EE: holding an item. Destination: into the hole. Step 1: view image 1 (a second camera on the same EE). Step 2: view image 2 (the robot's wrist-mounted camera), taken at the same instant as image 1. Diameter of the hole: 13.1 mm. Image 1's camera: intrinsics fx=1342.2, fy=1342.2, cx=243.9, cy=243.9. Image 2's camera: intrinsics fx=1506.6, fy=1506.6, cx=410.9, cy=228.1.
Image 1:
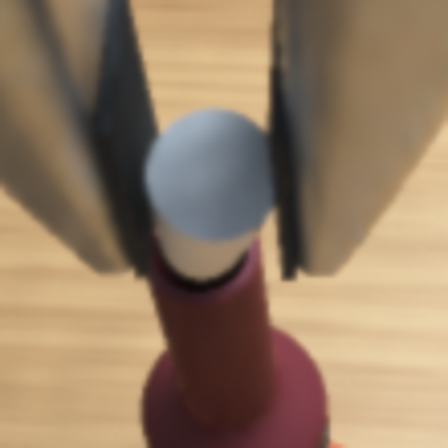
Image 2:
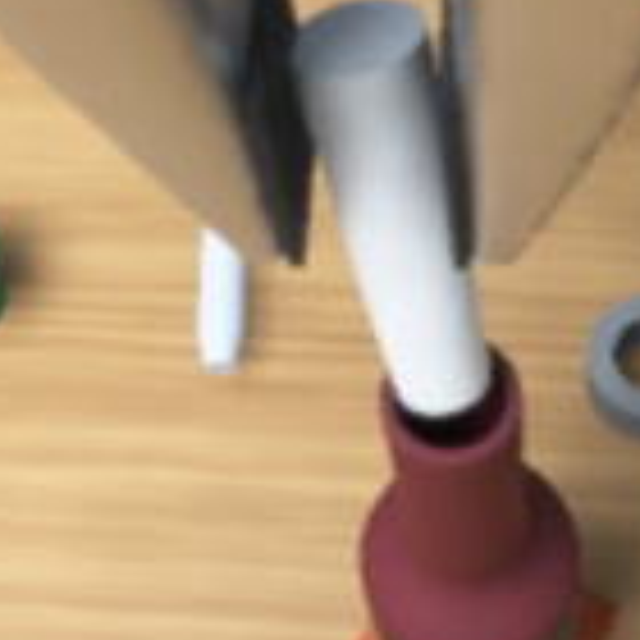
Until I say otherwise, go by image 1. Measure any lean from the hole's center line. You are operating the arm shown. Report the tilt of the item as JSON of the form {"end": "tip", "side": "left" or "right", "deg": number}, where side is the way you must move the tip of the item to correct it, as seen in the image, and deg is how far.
{"end": "tip", "side": "right", "deg": 3}

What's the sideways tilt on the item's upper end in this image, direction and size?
Right, 3°

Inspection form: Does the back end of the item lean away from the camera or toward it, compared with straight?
The back end leans 22° toward the camera.
